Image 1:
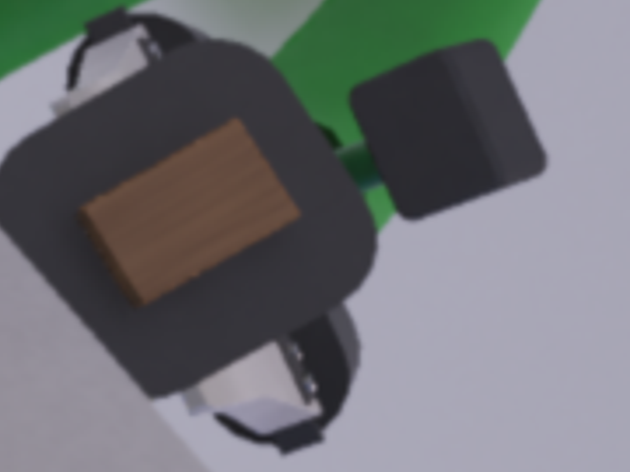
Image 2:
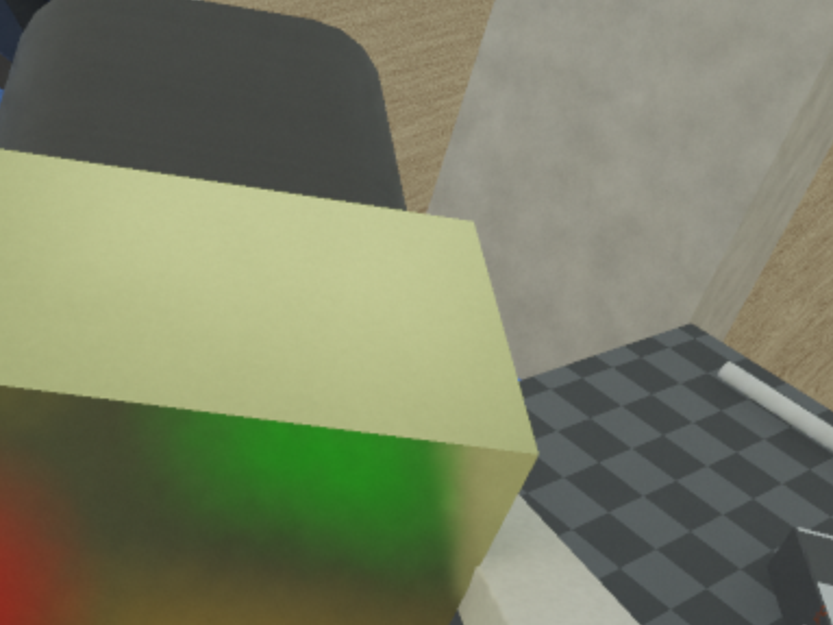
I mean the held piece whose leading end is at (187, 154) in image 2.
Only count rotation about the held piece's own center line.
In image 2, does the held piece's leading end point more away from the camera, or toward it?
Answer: away
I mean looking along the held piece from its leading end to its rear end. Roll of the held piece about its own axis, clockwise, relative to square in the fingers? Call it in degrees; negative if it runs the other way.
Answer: -7
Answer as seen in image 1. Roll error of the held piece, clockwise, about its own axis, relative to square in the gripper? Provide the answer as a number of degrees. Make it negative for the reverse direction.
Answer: -7
